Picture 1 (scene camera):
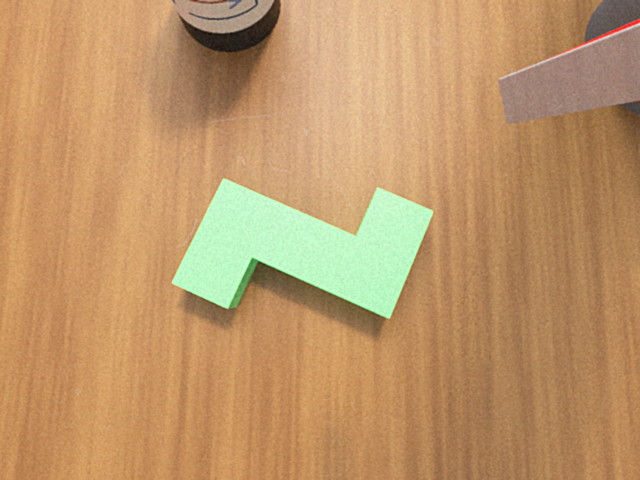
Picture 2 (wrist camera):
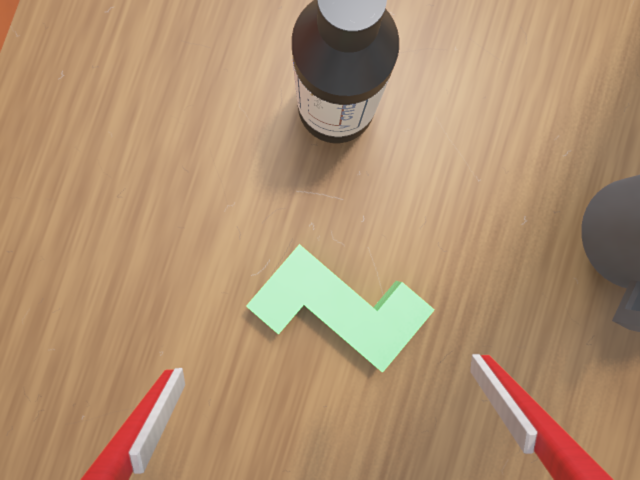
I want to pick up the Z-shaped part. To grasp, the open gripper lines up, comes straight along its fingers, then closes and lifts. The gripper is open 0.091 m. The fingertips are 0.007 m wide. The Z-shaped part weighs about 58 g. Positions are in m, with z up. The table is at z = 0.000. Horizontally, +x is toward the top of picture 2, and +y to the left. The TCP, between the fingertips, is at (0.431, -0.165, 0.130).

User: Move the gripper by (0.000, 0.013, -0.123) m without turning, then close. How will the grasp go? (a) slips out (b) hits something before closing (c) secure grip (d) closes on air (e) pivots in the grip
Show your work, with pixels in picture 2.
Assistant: Open fingertips: (229, 317) and (370, 310)
Their height above the table: 0.007 m
Way in: a finger hits the Z-shaped part at (376, 323).
Answer: b
